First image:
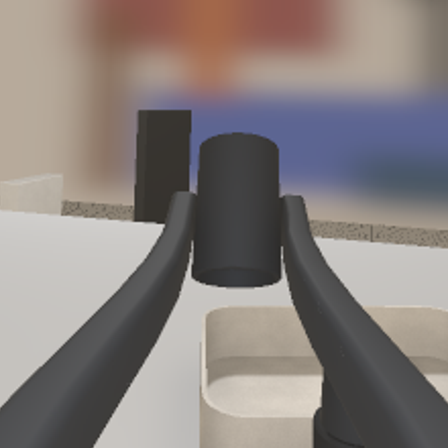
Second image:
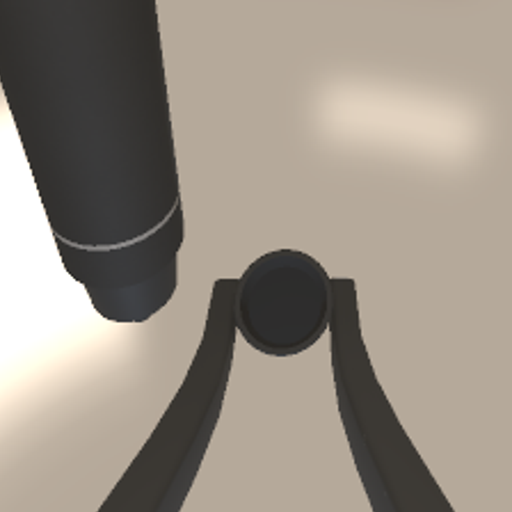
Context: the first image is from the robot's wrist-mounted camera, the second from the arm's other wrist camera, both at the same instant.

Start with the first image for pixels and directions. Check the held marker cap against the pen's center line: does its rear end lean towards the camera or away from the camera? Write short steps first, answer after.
If it were straight, the held marker cap would be seen about 73° from end-on
It's seen about 102° from end-on
Its rear end leans 102 - 73 = 29° away from the camera, so its leading end points towards the camera
Answer: away

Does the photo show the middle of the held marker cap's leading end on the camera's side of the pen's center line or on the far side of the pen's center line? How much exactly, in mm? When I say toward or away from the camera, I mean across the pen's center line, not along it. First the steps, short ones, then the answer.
The first image: leading end at [236, 278], pen at [358, 317]
The second image: leading end at [284, 301], pen at [140, 310]
Let g be the gap along the axis, d the offset away from the first image's camera, and s the offset to the right in the first image
s ≈ -26.4 mm
In the first image it looks 5.0 mm out along the axis: 0.94 g + 0.34 d + 0.04 s = 5.0
In the second image it looks 7.8 mm out along the axis: 0.54 g - 0.81 d - 0.24 s = 7.8
Solving: g = 5.7 mm, d = 2.0 mm
Answer: far side, 2.0 mm

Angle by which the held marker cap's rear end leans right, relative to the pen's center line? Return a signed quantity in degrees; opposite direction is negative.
-3

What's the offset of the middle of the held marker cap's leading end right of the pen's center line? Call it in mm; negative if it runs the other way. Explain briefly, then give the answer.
Leading end at [236, 278], pen at [358, 317]
Gap along the axis ≈ 5.6 mm
Pushed straight on, it lands at [235, 305]
Its miss has a component of 123.3 px left
Scale that way ≈ 4.68 px/mm
Offset = 123.3 / 4.68 = 26.3 mm
Answer: -26.3

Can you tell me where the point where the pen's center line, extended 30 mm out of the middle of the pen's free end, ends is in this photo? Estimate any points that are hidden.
[359, 173]

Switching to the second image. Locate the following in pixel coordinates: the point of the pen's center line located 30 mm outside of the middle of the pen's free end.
[158, 387]

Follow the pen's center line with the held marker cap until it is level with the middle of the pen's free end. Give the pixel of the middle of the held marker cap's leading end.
[284, 285]
